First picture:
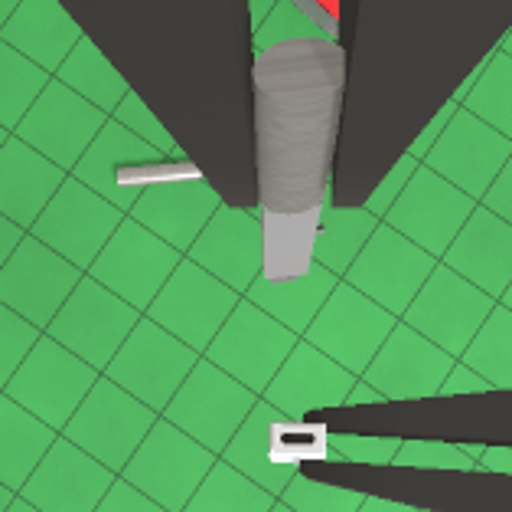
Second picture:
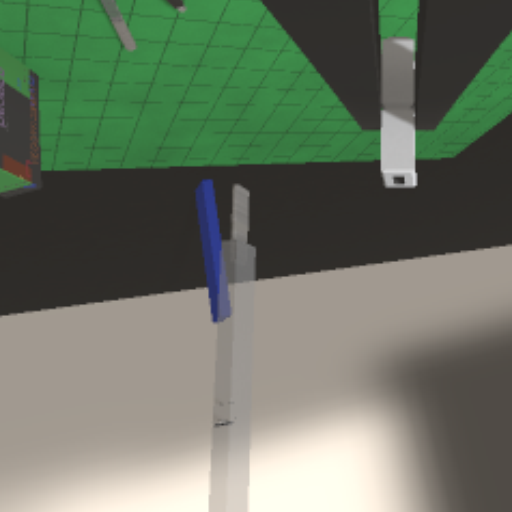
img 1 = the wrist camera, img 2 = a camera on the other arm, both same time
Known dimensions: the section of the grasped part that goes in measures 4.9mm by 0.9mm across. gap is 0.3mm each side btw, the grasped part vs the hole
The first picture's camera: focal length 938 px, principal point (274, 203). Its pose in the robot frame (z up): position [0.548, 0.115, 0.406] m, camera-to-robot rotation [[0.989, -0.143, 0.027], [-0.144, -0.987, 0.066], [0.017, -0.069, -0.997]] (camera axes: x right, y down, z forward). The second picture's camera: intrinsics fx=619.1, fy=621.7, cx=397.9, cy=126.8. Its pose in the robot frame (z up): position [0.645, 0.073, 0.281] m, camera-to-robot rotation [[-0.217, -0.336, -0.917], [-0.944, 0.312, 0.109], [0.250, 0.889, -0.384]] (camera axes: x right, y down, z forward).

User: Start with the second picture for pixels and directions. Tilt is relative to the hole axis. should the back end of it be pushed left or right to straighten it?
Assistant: left
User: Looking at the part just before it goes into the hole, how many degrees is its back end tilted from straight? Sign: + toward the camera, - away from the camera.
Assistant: +2°
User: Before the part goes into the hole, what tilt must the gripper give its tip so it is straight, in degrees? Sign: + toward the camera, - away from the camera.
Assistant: +2°
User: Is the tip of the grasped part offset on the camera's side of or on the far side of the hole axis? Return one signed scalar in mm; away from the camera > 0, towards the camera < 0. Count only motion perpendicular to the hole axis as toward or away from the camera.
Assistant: 7.5
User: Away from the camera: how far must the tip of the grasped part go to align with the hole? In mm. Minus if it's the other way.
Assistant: -7.5
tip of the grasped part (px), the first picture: (284, 279)
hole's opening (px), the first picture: (297, 438)
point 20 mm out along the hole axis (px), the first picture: (298, 426)
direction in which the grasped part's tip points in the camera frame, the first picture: [-0.01, 0.26, 0.96]
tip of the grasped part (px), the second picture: (241, 188)
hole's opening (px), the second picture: (399, 180)
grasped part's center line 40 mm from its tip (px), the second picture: (230, 458)
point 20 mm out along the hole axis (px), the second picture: (398, 310)
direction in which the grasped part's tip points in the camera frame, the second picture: [-0.06, -0.93, 0.37]
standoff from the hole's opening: 0.2 mm
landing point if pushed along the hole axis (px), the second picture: (241, 186)
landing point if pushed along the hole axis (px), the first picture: (284, 279)
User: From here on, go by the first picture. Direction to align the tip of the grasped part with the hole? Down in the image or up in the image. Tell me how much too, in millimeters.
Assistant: down, 26.6 mm
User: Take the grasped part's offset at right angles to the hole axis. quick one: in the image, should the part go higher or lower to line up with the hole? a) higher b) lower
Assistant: b
